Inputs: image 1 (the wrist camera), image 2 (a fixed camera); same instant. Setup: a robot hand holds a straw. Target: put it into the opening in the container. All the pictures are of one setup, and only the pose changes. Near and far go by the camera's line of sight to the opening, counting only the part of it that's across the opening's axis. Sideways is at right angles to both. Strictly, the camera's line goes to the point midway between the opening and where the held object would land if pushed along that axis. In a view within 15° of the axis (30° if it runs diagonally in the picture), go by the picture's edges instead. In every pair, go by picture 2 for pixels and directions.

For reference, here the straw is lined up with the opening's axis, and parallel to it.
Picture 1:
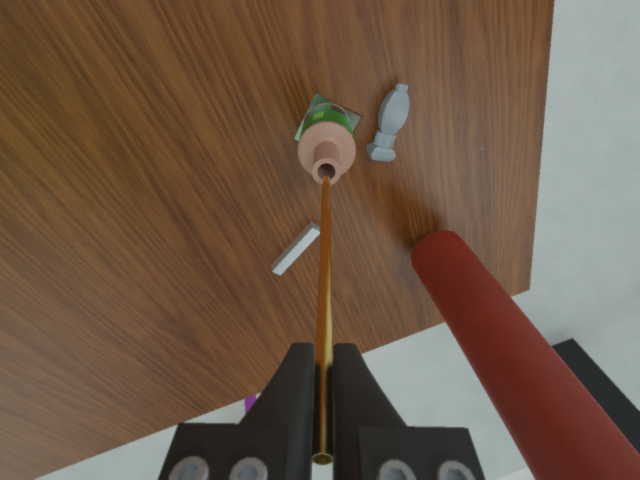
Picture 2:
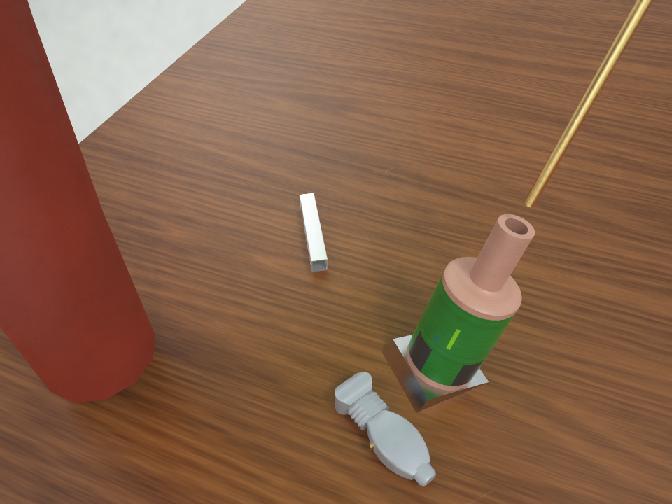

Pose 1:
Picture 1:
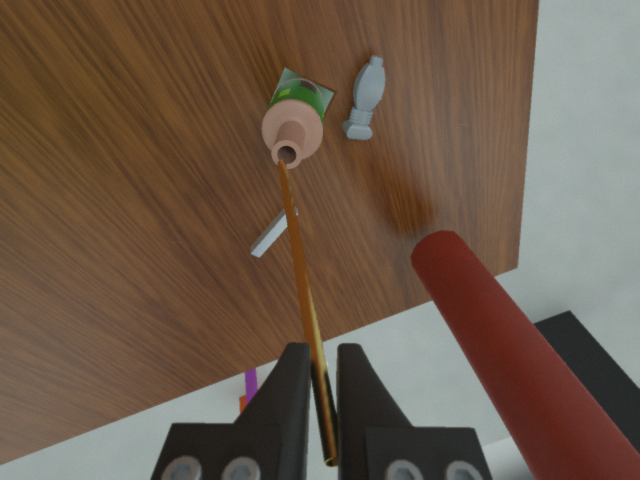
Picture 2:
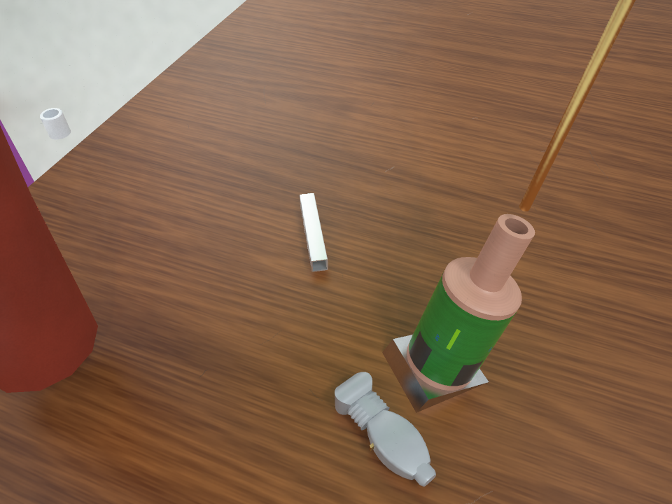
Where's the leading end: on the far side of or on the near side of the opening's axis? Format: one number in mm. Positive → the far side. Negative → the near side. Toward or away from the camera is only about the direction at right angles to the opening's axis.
2
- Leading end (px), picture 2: (524,207)
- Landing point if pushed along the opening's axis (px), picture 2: (515,223)

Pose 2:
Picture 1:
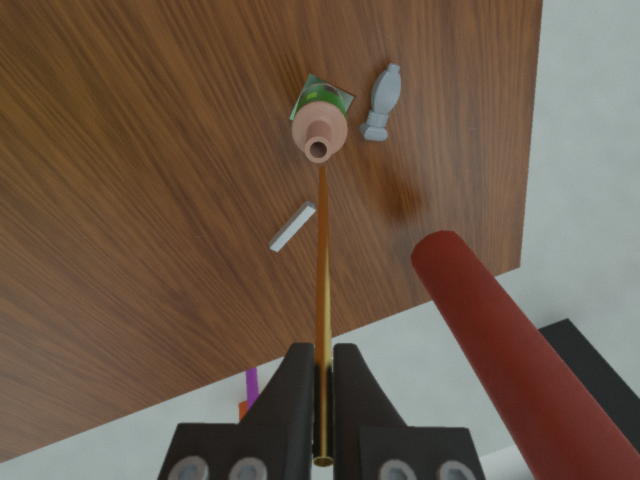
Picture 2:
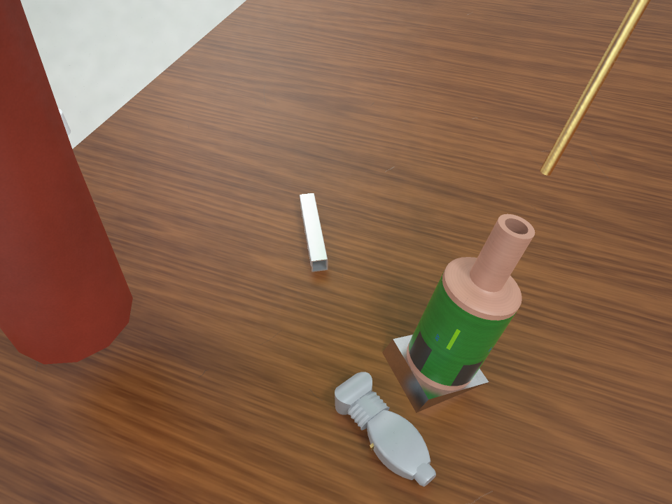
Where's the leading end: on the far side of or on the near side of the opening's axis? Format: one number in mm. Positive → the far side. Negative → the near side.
-3
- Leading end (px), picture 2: (545,172)
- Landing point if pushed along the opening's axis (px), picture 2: (513,229)
